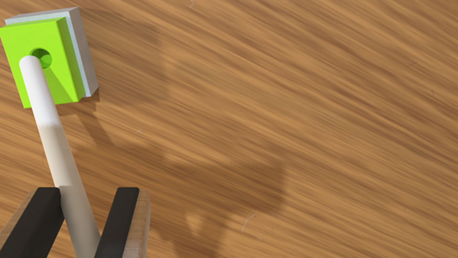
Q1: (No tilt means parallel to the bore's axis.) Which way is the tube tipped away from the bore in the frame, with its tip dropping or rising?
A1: rising

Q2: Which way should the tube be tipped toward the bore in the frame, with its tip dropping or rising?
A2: dropping

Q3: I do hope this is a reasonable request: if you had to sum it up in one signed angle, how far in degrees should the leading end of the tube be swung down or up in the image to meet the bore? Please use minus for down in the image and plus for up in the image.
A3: -22°

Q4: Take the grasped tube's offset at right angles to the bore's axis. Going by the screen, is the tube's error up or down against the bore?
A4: The error is up on the screen.

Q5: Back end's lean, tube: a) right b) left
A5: a

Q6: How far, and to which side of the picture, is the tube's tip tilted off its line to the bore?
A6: 26° to the left

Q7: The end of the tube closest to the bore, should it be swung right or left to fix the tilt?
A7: It should be swung right.
